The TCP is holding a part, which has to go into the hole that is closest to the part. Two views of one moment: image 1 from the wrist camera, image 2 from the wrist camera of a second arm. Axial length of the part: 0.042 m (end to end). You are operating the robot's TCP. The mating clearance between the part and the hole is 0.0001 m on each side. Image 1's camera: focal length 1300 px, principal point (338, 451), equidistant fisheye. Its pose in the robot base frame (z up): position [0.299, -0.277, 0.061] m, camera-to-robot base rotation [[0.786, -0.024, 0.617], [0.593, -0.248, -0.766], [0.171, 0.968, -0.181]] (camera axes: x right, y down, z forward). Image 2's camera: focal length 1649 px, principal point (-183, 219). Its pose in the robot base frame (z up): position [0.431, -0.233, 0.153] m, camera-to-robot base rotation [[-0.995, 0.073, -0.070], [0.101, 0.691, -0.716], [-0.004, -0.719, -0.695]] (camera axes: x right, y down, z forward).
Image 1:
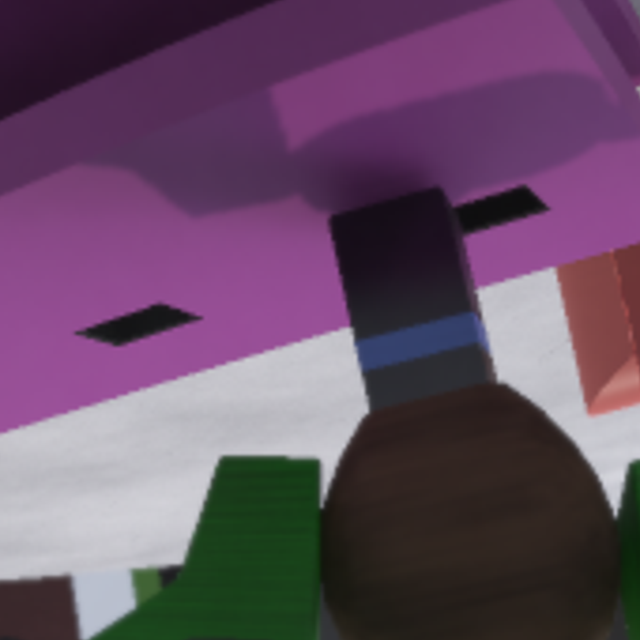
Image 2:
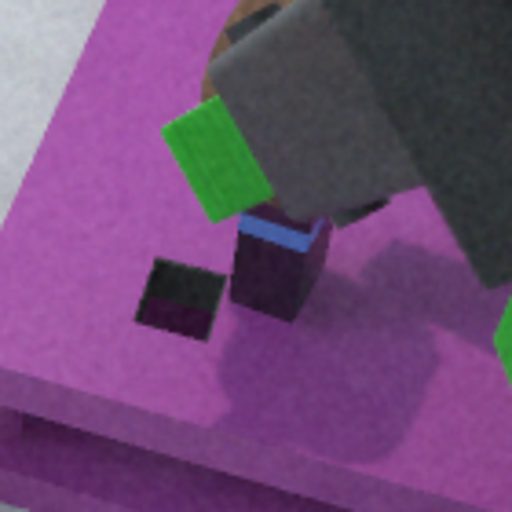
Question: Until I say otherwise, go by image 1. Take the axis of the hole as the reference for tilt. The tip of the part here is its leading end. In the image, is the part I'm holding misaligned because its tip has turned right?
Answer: No

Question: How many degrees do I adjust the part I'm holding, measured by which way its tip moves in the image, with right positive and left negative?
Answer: 2°

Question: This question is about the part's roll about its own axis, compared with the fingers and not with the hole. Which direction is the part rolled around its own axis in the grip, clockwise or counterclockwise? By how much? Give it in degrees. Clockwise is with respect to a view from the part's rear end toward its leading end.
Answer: Counterclockwise, 14°

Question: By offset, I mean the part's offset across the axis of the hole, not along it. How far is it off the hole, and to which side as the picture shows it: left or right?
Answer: 7 mm to the left

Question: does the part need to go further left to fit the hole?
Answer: no

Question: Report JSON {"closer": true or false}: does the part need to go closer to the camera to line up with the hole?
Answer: {"closer": false}

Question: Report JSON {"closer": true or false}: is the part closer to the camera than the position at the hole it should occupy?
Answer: {"closer": true}

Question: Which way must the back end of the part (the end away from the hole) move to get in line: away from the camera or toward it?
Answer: Toward it

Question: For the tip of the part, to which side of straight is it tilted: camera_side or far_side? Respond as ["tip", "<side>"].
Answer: ["tip", "camera_side"]

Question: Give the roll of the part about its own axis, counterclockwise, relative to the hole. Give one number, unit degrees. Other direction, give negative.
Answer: -10

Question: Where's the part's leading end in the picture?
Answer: (392, 211)

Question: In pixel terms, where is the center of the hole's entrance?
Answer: (482, 214)

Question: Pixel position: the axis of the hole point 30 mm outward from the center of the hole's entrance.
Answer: (551, 548)

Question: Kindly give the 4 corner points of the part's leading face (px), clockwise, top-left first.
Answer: (330, 216), (439, 185), (452, 207), (350, 235)

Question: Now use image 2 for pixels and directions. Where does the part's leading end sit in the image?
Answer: (276, 285)

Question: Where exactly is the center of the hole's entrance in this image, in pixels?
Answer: (181, 298)

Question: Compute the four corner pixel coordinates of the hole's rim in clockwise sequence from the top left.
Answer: (158, 258), (225, 276), (205, 340), (136, 320)

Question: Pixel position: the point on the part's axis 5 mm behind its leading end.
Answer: (281, 252)

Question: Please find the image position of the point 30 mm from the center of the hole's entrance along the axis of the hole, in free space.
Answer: (228, 82)

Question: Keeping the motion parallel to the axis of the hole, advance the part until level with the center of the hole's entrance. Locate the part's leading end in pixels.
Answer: (275, 289)

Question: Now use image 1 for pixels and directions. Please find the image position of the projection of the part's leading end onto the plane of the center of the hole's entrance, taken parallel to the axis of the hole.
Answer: (391, 204)

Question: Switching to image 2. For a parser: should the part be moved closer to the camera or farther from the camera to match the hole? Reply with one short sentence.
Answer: It should be moved closer to the camera.
